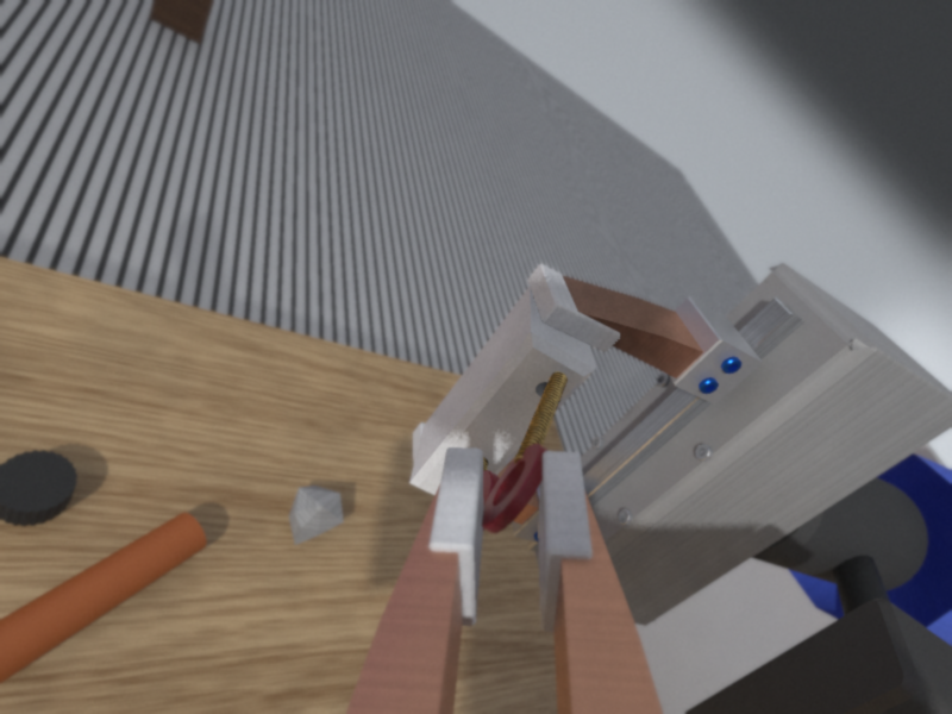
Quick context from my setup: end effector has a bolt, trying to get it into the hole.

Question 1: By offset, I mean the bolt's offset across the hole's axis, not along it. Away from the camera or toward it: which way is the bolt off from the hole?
toward
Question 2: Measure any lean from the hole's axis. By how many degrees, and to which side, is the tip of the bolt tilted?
16.0° to the right
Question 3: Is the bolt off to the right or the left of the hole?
It's off to the right.
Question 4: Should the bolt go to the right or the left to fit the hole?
It should go to the left.
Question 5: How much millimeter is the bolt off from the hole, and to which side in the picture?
3.5 mm to the right
